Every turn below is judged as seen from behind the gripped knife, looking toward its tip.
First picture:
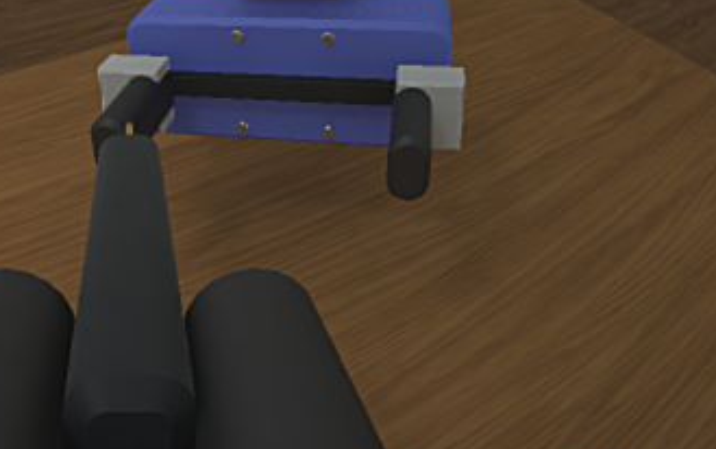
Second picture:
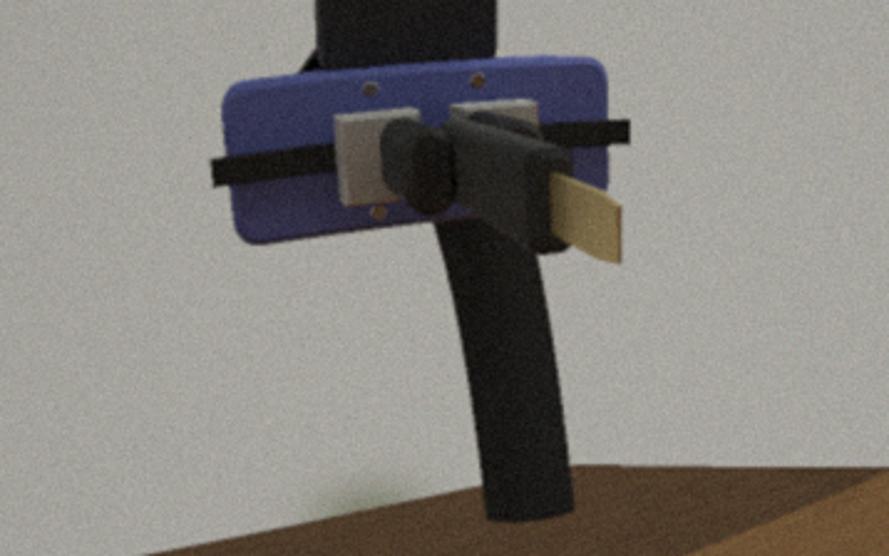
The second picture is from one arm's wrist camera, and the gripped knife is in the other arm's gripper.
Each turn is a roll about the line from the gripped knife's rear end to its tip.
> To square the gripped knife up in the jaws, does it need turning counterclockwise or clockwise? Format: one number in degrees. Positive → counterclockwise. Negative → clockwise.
0

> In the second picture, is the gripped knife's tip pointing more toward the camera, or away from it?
toward

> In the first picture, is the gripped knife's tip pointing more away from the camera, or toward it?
away
